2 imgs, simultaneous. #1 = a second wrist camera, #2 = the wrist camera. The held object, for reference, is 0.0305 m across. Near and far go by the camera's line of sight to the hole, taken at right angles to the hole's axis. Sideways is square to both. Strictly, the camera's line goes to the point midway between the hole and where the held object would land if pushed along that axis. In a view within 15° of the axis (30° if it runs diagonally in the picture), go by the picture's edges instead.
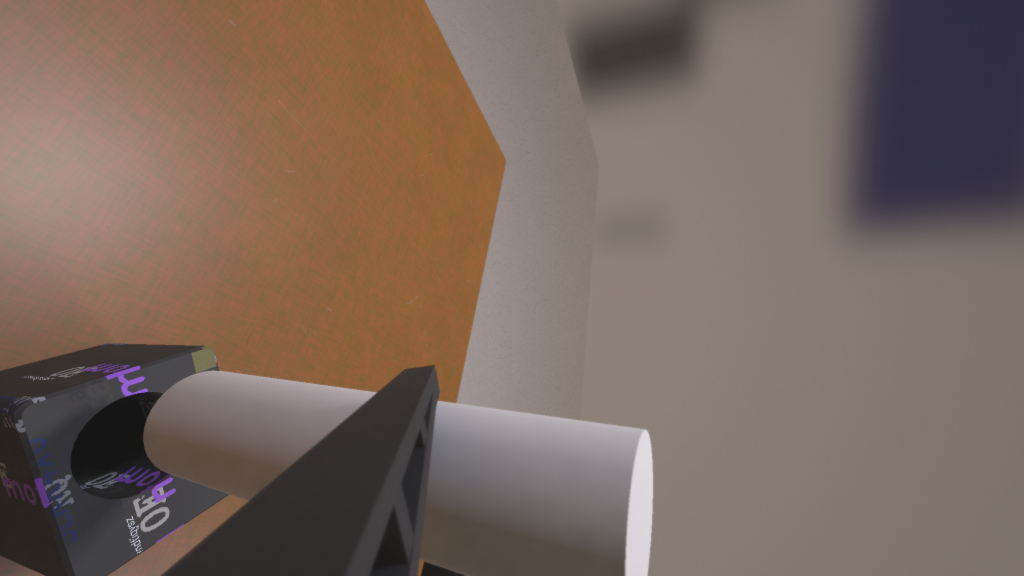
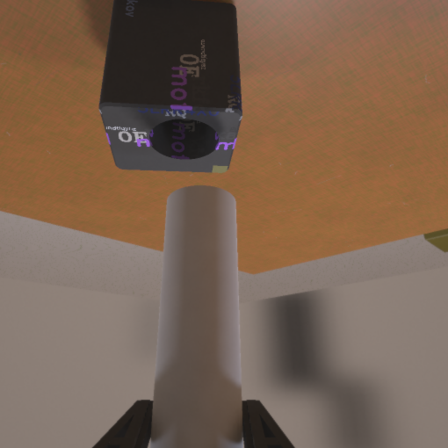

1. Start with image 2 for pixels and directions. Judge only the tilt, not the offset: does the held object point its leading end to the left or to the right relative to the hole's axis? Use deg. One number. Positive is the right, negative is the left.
1
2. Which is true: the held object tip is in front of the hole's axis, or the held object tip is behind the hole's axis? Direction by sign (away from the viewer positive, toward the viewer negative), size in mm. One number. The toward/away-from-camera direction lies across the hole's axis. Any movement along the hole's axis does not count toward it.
4.4
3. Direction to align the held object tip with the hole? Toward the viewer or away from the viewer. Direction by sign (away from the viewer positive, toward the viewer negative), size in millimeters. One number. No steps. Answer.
-4.4
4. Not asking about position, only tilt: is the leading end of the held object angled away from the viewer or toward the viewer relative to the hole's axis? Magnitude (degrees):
away, 4°
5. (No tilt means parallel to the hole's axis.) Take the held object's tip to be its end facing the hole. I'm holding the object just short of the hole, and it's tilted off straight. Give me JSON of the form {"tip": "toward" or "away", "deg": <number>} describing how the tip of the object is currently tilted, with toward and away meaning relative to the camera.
{"tip": "away", "deg": 4}
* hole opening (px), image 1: [138, 443]
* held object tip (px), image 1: [205, 421]
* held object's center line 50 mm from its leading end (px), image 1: [321, 448]
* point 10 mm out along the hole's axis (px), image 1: [157, 446]
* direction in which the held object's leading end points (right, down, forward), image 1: [-0.90, 0.00, 0.43]
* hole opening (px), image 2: [184, 140]
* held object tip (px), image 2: [201, 203]
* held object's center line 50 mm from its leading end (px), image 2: [199, 318]
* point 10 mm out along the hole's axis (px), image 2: [183, 159]
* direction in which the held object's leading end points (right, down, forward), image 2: [0.00, -0.89, 0.46]
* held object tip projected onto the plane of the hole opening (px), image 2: [201, 146]
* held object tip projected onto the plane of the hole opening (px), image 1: [146, 414]
